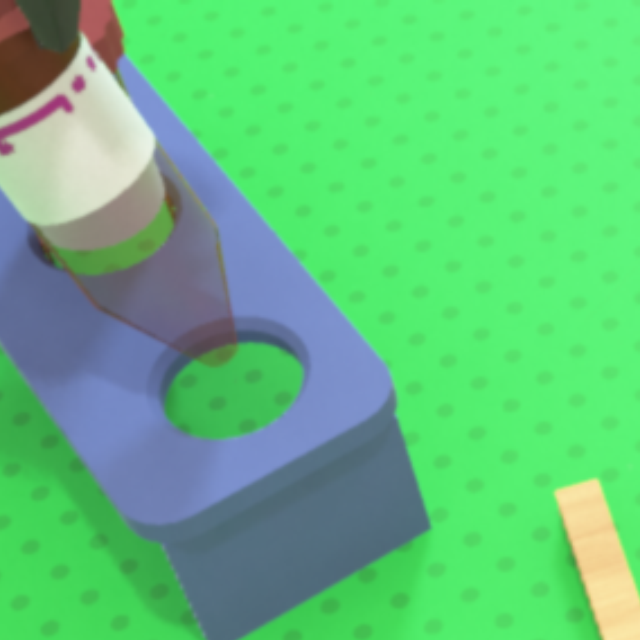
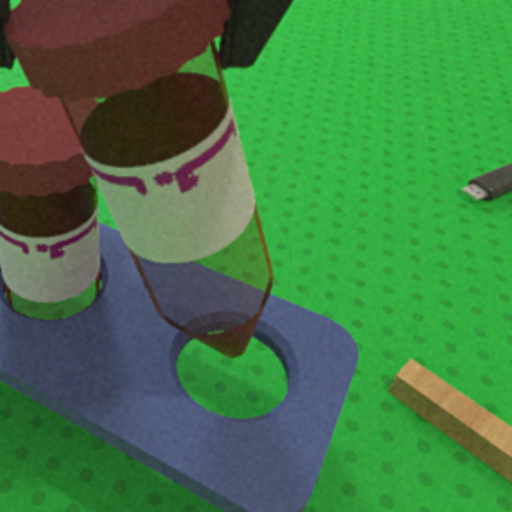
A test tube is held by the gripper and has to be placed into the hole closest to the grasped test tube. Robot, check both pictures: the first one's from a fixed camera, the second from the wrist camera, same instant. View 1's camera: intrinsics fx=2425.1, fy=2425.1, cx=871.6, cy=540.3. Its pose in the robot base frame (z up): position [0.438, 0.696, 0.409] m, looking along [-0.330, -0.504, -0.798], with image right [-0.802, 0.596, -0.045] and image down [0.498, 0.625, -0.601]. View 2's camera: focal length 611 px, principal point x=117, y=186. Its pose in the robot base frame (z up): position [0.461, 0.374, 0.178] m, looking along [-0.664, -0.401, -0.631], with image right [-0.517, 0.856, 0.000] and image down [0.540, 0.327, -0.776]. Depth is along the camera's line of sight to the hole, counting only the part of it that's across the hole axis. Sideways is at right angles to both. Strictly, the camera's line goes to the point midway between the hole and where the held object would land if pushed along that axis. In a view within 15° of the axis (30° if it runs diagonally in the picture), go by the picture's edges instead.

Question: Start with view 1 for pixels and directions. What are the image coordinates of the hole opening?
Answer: x=228, y=377
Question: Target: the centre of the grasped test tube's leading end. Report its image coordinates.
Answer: x=222, y=355
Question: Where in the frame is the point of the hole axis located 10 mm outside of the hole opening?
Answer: x=215, y=344
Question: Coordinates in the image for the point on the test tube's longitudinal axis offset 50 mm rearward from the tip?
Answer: x=81, y=165
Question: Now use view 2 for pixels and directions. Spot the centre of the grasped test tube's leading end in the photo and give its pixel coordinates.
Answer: x=233, y=345
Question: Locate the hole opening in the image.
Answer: x=233, y=362
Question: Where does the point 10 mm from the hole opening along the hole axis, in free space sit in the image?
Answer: x=238, y=337
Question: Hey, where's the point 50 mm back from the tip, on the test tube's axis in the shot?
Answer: x=183, y=204
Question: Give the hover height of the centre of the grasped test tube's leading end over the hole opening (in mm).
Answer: 5.4 mm
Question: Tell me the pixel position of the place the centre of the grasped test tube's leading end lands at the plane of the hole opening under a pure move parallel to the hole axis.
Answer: x=231, y=358
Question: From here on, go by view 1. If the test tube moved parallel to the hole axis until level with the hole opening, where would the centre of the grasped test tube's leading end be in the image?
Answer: x=229, y=372
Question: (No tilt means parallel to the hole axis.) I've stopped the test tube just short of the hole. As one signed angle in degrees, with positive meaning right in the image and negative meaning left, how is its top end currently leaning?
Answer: -13°
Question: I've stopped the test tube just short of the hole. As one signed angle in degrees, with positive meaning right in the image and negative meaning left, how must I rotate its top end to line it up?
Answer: 13°
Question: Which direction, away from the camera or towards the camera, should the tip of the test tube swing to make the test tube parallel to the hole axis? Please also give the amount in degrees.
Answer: Away, 13 deg
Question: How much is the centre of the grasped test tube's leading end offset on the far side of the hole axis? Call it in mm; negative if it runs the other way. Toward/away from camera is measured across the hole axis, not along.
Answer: 1.1
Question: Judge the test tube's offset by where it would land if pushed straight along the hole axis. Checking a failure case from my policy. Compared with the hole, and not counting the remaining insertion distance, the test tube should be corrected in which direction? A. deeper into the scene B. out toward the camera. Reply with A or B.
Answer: B
